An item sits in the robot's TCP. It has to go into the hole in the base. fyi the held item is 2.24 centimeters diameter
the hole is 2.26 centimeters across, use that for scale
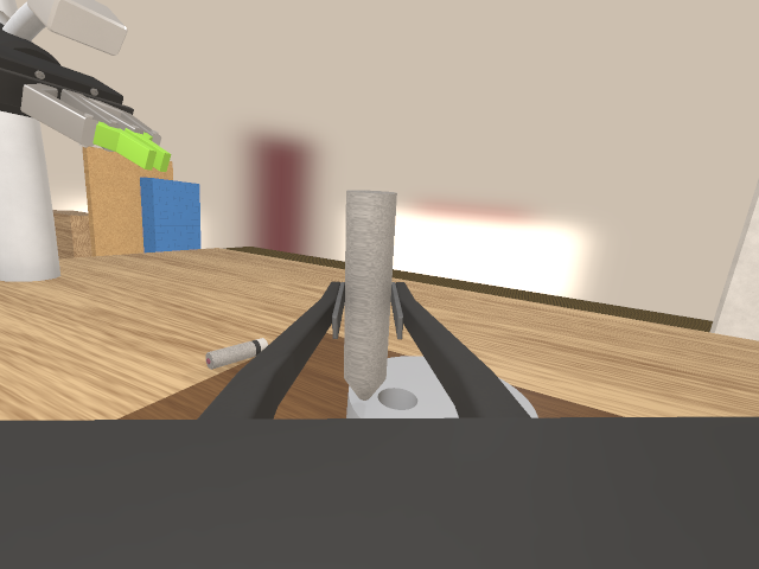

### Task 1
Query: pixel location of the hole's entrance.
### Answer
(397, 398)
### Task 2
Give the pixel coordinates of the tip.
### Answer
(364, 396)
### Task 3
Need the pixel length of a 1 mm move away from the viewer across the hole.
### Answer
1.0
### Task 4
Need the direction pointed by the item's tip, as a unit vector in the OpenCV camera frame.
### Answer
[-0.04, 0.95, 0.31]
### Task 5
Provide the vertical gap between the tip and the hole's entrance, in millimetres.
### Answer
3.0
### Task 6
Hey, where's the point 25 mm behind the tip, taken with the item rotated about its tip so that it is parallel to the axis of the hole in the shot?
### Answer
(368, 353)
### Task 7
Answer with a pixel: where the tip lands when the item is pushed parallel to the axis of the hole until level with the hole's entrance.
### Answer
(363, 401)
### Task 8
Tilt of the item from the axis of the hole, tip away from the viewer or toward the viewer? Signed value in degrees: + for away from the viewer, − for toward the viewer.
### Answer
6.3
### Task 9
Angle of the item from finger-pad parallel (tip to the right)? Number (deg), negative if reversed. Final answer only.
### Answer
-1.5
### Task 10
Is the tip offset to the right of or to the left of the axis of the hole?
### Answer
Left
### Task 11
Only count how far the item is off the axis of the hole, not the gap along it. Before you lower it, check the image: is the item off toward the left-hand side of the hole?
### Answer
Yes
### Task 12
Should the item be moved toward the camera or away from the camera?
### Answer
away from the camera
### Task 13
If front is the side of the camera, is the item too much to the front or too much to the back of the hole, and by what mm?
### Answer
Too much to the front, 7.4 mm.
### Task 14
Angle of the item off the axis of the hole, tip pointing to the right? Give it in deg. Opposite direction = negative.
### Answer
2.3
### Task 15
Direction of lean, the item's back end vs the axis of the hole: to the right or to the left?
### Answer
Left
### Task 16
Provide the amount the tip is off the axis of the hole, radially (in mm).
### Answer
19.8
